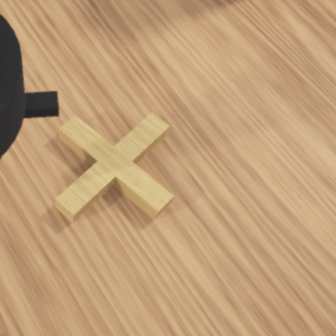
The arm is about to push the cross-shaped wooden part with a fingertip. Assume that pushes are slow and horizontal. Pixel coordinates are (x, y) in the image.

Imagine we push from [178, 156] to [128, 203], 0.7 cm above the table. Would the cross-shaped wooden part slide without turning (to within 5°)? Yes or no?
No
